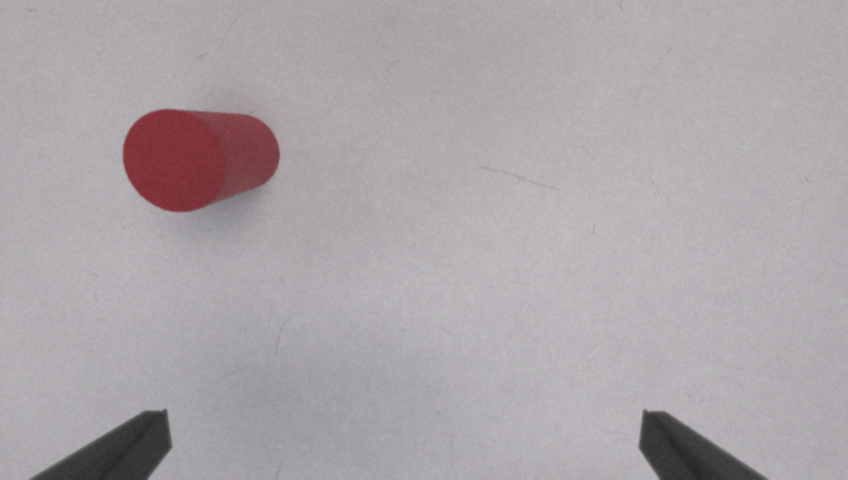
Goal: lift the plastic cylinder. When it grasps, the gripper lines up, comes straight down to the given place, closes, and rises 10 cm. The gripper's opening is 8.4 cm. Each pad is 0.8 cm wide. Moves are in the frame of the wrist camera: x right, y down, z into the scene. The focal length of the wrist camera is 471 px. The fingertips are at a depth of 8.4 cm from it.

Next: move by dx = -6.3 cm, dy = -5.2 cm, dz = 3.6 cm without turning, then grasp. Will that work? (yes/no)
no

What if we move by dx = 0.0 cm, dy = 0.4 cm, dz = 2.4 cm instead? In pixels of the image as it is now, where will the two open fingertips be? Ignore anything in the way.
[227, 402] and [591, 402]

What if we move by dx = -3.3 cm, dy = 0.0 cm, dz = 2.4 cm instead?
[82, 386] and [448, 386]

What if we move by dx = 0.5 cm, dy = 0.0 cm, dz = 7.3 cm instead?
[302, 340] and [553, 341]
